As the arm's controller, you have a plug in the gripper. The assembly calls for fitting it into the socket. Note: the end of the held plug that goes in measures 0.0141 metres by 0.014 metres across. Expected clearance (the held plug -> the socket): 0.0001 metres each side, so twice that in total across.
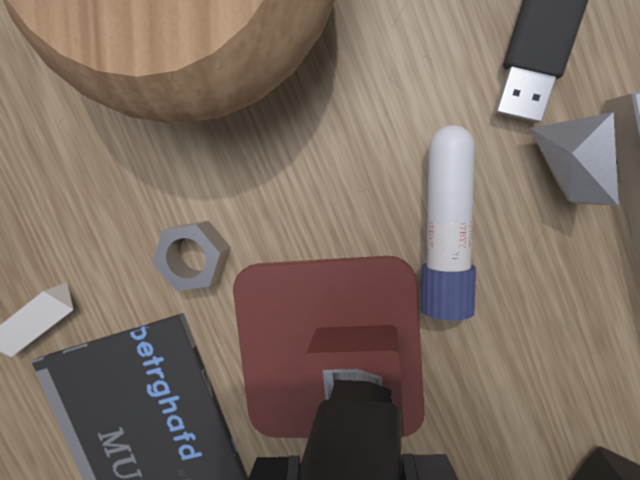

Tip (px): (363, 405)
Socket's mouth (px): (354, 396)
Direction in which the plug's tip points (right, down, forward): [0.17, -0.24, 0.96]
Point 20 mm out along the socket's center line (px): (348, 440)
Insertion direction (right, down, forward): [0.13, -0.17, 0.98]
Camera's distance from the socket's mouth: 13.2 cm
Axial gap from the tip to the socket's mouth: 10 mm
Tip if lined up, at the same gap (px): (351, 416)
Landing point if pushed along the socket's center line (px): (365, 385)
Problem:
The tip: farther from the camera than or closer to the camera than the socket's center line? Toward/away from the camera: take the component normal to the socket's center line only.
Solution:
Closer
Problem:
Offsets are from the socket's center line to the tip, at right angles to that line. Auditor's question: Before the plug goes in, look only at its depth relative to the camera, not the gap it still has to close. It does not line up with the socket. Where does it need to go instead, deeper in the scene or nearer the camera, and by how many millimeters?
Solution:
Deeper in the scene, 4 mm
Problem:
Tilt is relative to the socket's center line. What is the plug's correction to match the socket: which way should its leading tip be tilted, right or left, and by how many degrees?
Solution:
Left, 2 degrees
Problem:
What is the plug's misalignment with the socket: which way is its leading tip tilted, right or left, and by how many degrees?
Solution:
Right, 2 degrees
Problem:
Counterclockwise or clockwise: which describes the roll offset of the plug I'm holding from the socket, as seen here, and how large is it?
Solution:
Clockwise, 3°.
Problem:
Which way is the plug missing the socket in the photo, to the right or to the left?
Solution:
It's missing it to the right.
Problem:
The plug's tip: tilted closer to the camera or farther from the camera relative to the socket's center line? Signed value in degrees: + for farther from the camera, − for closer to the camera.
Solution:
-4
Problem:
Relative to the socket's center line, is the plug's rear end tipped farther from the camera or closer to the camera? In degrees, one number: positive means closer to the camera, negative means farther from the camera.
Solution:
-4
